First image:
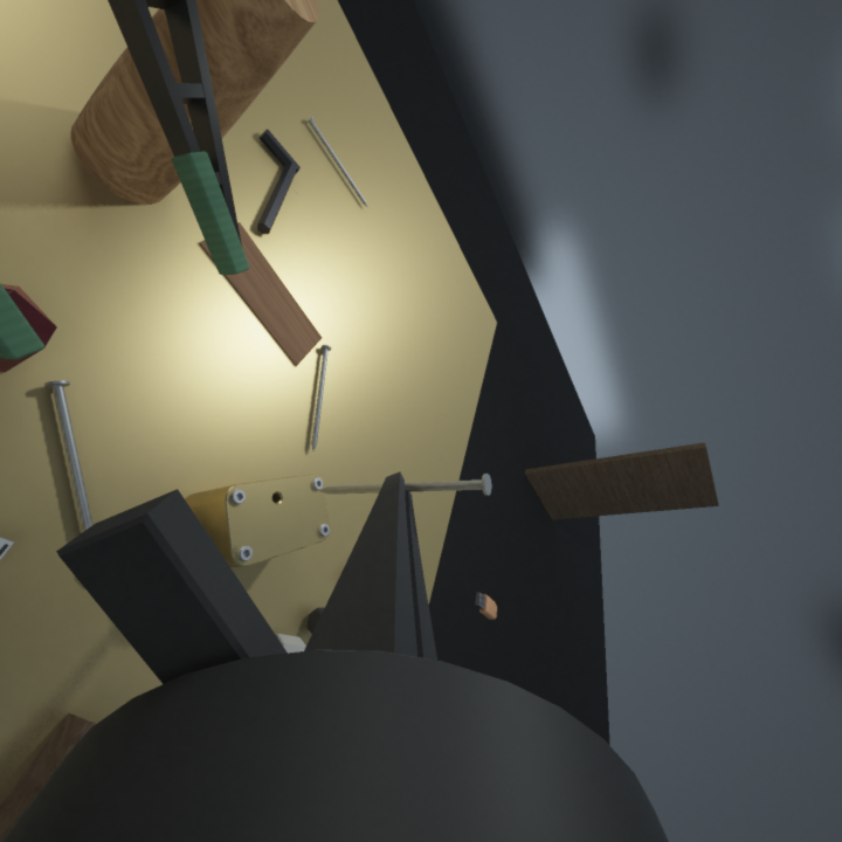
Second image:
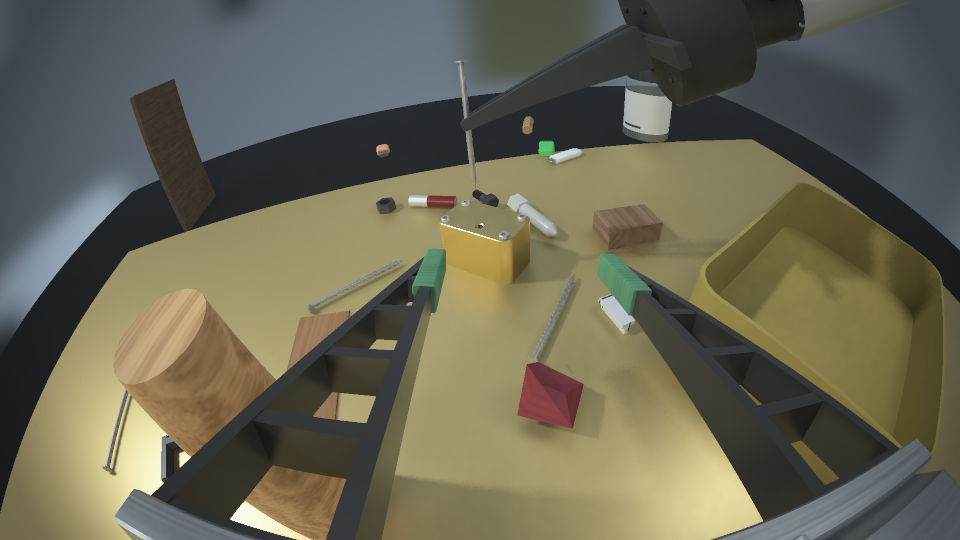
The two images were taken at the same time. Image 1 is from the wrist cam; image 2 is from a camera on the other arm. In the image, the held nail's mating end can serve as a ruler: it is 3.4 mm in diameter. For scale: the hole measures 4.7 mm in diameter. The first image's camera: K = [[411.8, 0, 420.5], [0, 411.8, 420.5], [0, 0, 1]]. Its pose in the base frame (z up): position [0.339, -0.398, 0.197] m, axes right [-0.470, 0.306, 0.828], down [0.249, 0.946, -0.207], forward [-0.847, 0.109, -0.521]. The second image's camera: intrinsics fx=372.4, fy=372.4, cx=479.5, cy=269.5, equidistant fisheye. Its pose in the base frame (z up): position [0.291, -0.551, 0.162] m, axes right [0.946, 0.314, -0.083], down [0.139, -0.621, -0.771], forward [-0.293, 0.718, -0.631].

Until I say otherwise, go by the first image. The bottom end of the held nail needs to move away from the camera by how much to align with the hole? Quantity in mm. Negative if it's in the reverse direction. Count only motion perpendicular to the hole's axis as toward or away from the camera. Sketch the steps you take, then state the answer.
The first image: tip at (318, 490), hole at (277, 497)
The second image: tip at (474, 188), hole at (479, 225)
Let g be the gap along the axis, d the offset away from the first image's camera, and s the offset downward in the first image
s ≈ -0.1 mm
In the first image it looks 17.1 mm out along the axis: 0.61 g + 0.79 d = 17.1
In the second image it looks -0.6 mm across the axis (right is positive): -0.8 d + 0.6 s = -0.6
Solving: g = 27.2 mm, d = 0.7 mm
Answer: -0.7
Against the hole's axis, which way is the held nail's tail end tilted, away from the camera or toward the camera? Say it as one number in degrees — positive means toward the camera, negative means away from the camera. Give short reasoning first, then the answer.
If it were straight, the held nail would be seen about 43° from end-on
It's seen about 48° from end-on
Its tail end leans 48 - 43 = 5° away from the camera, so its tip points toward the camera
Answer: -5
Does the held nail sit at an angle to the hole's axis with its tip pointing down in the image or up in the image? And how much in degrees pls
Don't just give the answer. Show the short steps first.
Tip at (318, 490)
50 mm back along its center line: (421, 486)
If it were straight, that would be at (413, 474)
The difference has a component of 13.7 px down in the image
At about 2.71 px/mm, that's 13.7 / 2.71 = 5.1 mm
Its tail end leans asin(5.1 / 50) = 6° that way, so its tip points up in the image
Answer: 6 degrees up
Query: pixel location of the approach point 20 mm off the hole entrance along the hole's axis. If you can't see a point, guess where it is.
(306, 492)
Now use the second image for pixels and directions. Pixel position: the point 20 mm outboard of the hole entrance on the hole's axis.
(476, 198)
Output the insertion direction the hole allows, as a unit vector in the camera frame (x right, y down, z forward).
[0.08, 0.77, 0.63]
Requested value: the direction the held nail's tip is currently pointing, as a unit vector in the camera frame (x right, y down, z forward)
[0.10, 0.85, 0.52]
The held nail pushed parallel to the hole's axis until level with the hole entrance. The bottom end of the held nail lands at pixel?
(478, 225)
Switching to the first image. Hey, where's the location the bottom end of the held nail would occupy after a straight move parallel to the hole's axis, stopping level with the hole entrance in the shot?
(278, 497)
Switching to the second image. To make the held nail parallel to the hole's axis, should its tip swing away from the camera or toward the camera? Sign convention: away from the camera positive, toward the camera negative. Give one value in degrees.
8
